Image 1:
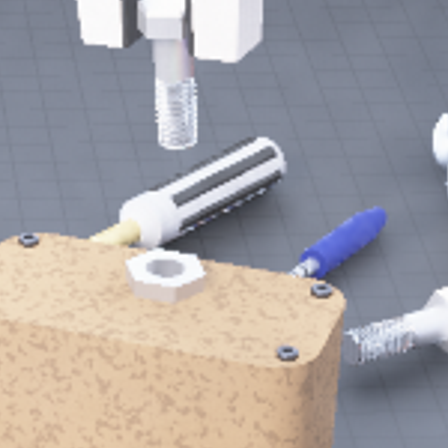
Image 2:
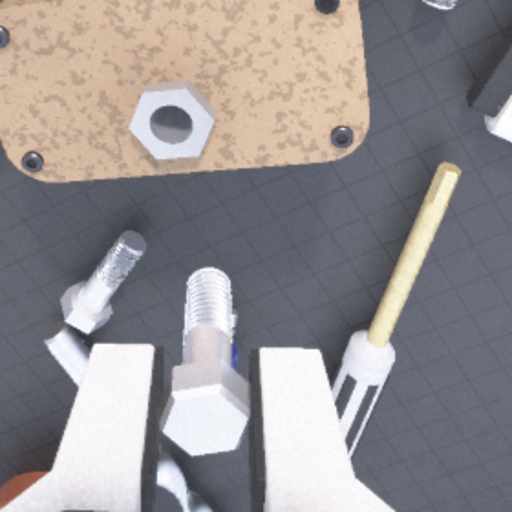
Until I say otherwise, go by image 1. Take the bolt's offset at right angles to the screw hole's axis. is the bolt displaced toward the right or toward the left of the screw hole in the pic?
toward the right
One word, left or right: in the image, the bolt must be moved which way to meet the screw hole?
left
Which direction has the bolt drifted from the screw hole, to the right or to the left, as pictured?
It has drifted to the right.
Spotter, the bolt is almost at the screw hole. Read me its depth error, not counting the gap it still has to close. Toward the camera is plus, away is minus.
-24.8 mm
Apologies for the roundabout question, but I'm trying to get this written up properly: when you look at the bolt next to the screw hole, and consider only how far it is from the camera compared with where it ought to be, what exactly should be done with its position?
Move it closer to the camera
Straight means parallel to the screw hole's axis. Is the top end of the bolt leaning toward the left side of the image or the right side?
Left side
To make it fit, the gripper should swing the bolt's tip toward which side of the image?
Left
